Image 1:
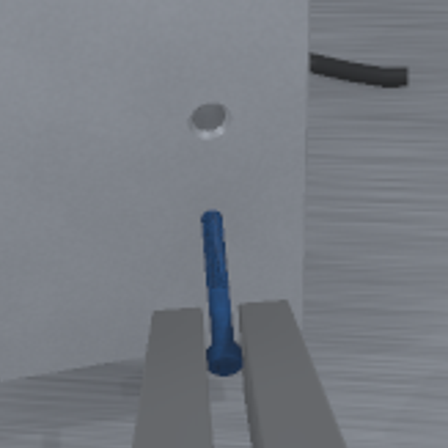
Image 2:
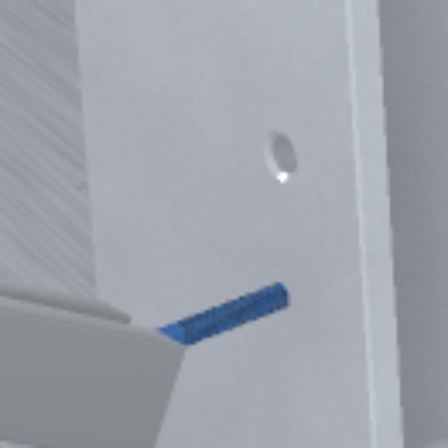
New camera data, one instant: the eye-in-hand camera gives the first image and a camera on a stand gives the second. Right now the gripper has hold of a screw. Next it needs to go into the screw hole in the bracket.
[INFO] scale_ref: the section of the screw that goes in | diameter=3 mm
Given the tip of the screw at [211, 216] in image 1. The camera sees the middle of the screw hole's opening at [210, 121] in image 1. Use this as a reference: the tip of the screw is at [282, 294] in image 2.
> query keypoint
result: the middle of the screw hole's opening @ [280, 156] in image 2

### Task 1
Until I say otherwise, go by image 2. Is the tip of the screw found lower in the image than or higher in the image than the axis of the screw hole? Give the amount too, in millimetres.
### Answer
Lower, 14.2 mm

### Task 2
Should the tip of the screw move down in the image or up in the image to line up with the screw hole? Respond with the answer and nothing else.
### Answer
Up

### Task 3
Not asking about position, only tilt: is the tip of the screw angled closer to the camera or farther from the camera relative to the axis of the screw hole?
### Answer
Closer

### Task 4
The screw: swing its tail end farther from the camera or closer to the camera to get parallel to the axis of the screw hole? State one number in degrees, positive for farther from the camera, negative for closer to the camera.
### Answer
-7.4

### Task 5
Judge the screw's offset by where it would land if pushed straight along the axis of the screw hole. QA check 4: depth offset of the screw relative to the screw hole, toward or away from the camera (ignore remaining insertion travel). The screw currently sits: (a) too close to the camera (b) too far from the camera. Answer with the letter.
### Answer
b

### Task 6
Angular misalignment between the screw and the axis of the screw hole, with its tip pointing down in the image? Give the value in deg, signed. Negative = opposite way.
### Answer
-0.2
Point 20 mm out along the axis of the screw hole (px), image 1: [240, 229]
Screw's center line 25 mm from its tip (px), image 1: [224, 363]
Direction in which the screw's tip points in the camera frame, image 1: [-0.05, -0.83, 0.55]
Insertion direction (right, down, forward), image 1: [-0.16, -0.79, 0.60]
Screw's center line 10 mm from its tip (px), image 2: [207, 324]
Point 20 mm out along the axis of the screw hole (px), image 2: [137, 206]
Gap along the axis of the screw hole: 0.3 mm
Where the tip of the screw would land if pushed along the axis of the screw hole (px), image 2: [284, 294]
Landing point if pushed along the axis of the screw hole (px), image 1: [211, 215]
